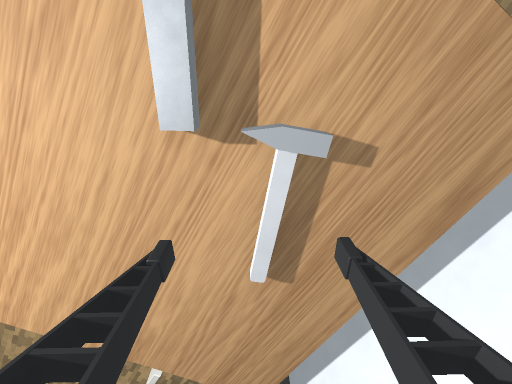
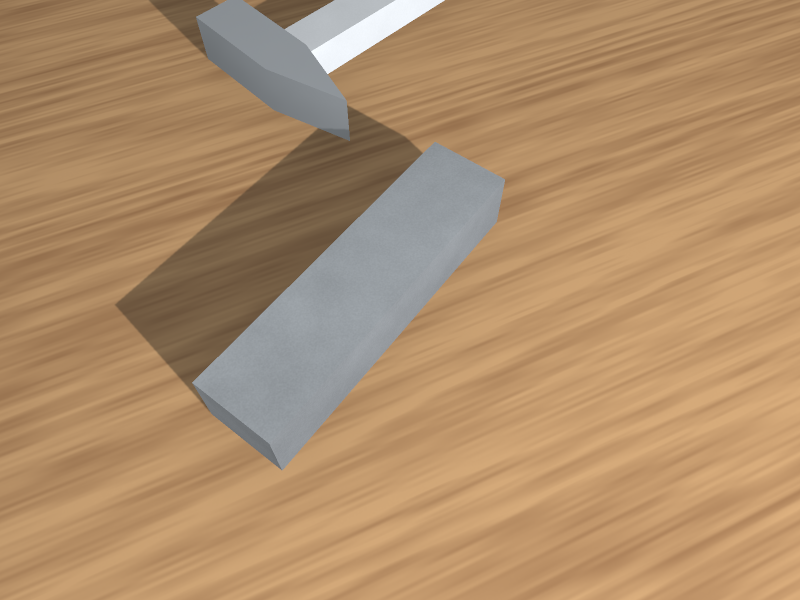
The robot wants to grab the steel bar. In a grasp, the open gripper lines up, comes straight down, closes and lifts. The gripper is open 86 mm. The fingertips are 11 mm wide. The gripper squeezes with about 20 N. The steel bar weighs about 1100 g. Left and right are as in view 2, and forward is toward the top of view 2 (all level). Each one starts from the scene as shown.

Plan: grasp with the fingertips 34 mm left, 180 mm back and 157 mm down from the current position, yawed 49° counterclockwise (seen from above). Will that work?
No.

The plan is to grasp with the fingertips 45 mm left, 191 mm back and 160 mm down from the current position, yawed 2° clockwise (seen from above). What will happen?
It swings in the fingers, since they grip too far from its center of mass.

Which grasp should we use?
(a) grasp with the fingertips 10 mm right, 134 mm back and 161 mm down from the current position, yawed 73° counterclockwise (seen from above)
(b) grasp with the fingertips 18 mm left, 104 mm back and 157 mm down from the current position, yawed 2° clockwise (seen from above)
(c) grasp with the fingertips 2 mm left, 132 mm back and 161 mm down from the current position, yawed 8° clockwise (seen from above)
(c)

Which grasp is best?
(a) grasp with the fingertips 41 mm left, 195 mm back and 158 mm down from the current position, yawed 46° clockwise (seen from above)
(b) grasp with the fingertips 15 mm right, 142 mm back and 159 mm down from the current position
(b)

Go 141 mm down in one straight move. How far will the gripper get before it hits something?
All the way

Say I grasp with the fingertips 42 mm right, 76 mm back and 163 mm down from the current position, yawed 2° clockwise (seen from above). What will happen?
It swings in the fingers, since they grip too far from its center of mass.

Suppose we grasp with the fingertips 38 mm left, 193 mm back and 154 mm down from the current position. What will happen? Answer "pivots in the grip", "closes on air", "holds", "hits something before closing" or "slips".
pivots in the grip

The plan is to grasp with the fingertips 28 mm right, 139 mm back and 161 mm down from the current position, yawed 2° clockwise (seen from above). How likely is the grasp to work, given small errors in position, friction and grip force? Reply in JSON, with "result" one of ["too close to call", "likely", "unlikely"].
{"result": "too close to call"}
